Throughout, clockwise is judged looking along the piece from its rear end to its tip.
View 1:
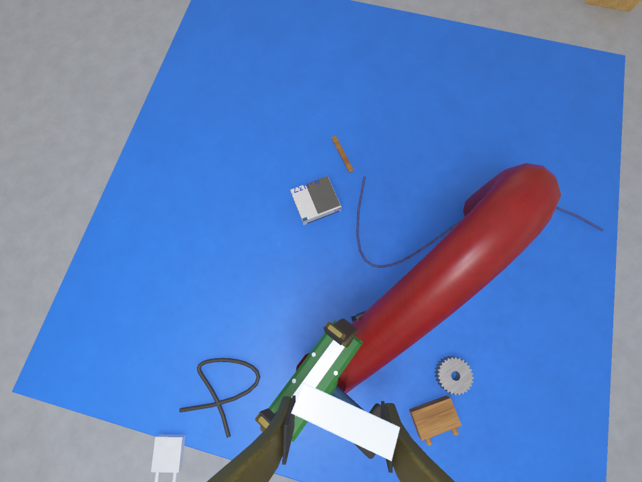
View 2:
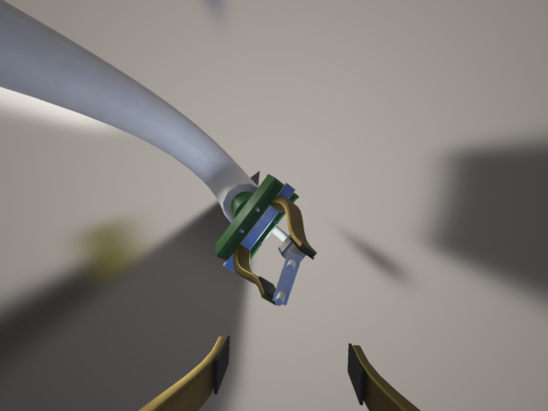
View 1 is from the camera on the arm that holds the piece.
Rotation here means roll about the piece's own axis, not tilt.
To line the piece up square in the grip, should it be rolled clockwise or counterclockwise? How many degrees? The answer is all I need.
counterclockwise, 19 degrees
